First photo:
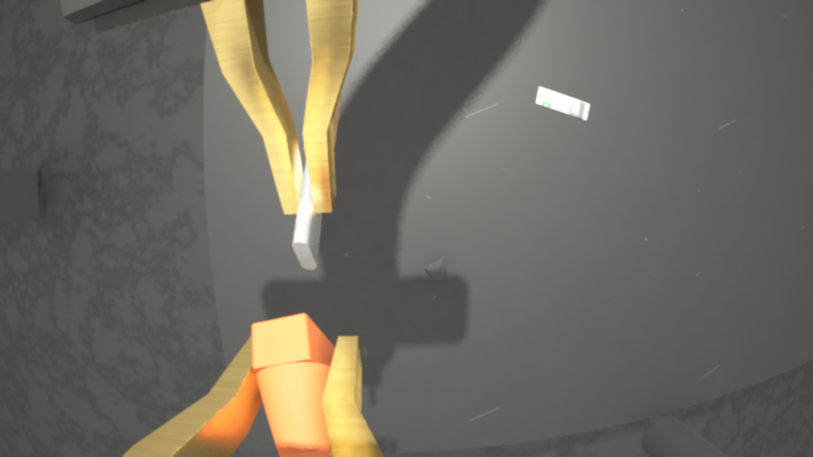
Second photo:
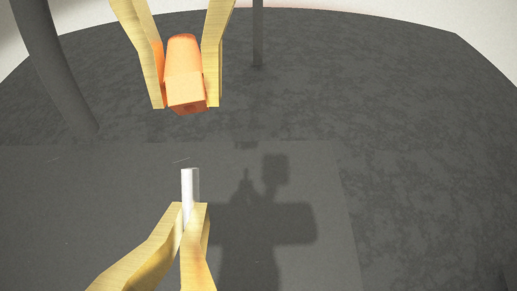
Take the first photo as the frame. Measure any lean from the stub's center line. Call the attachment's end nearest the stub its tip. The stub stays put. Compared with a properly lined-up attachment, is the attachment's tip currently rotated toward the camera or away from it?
The tip is rotated 5° away from the camera.
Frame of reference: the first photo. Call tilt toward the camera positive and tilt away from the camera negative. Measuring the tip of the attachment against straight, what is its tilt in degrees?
-5°
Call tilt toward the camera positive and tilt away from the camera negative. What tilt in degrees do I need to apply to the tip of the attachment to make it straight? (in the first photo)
+5°
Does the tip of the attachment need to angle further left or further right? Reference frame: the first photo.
Further right
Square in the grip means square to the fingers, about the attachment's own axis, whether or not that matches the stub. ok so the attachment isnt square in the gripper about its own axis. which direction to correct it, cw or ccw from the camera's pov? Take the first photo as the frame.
cw
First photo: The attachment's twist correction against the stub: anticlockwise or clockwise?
The twist correction is clockwise.
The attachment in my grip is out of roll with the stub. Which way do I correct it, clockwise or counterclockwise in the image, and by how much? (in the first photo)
Clockwise, by 6°.
